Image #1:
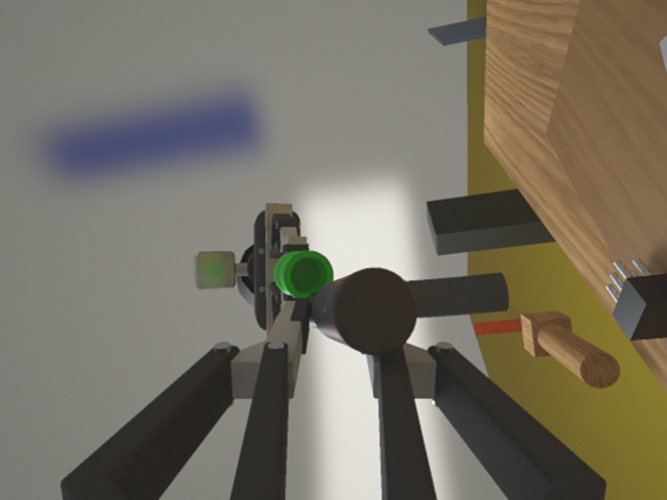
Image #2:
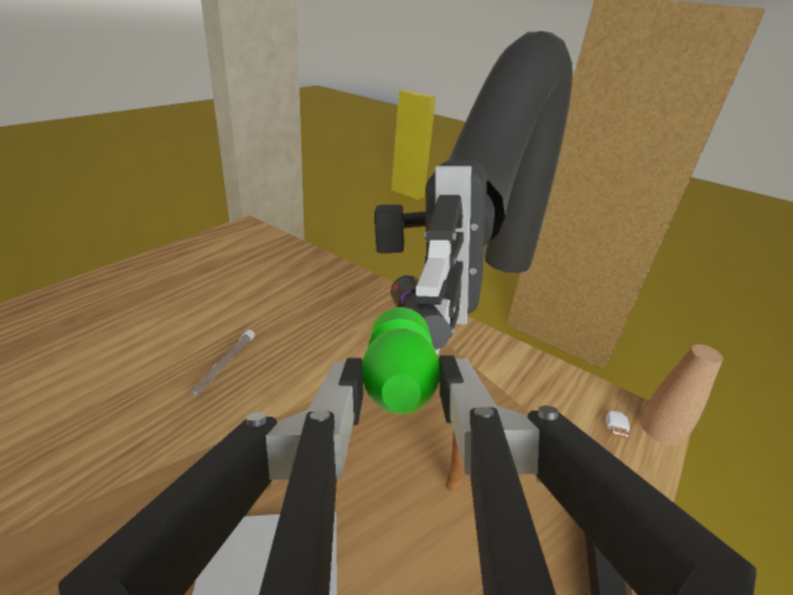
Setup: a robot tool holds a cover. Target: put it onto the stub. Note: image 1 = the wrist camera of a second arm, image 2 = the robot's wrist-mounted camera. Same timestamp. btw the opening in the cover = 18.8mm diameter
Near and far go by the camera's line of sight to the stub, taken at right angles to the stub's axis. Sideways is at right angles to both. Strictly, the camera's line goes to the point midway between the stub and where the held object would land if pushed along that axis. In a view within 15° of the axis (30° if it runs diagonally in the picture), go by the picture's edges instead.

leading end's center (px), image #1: (309, 275)
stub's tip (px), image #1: (320, 309)
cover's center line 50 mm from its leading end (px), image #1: (295, 273)
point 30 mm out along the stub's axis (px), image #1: (312, 309)
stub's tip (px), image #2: (432, 333)
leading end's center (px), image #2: (399, 335)
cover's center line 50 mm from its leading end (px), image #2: (400, 376)
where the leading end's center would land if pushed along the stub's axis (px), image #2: (396, 328)
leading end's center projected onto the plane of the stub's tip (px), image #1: (312, 273)
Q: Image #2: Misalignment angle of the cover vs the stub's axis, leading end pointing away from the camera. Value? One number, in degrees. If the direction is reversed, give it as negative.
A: +5
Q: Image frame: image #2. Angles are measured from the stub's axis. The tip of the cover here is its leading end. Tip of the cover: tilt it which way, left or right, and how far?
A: 5° to the left
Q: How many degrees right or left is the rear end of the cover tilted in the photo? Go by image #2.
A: 5° left.
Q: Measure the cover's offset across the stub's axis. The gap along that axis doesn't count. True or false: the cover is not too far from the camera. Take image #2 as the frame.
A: True
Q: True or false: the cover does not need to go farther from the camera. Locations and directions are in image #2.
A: False
